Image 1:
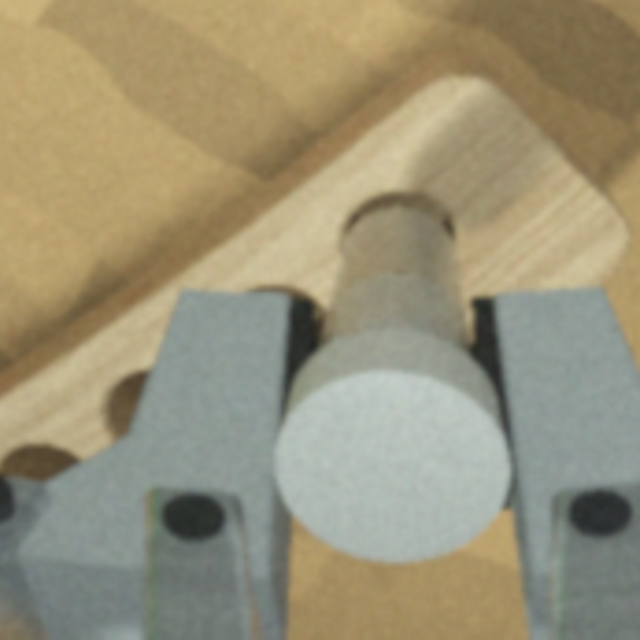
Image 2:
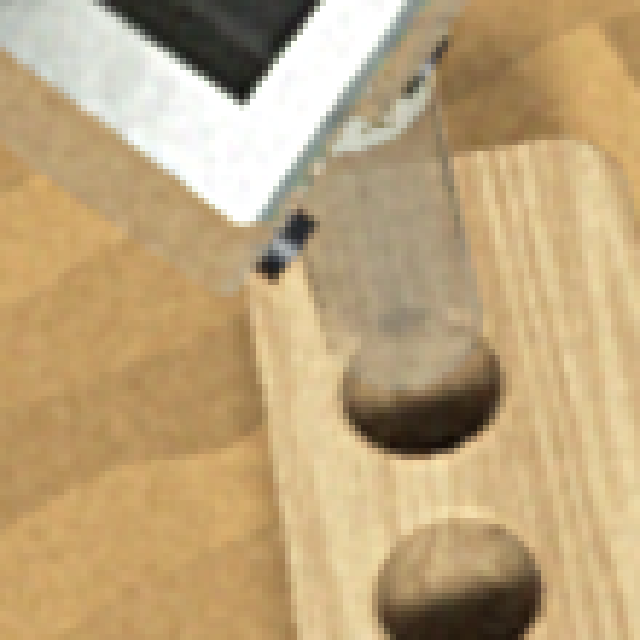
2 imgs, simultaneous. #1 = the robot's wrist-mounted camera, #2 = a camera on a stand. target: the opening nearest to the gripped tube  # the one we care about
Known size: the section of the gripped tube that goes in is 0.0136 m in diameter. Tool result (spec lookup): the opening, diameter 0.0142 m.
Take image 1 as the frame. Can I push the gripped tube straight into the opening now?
Yes. It's lined up and straight, so guide it straight in.
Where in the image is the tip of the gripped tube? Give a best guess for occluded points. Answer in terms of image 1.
x=399, y=257
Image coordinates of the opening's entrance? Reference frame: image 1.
x=400, y=243
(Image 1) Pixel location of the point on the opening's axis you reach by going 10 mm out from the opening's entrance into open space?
x=400, y=261
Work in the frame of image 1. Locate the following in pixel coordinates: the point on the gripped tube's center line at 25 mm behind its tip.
x=397, y=312
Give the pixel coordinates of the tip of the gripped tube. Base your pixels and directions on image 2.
x=404, y=325
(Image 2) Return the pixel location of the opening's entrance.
x=420, y=381
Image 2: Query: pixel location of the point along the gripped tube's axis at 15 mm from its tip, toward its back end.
x=378, y=223
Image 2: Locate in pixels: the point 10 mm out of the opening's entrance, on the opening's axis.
x=405, y=318
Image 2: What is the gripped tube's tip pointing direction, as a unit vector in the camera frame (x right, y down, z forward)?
[0.02, 0.44, 0.90]
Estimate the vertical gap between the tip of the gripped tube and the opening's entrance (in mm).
8.9
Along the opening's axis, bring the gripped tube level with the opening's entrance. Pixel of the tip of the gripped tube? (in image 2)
x=418, y=381
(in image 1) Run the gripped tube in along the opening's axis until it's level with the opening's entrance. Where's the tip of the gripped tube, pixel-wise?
x=400, y=241
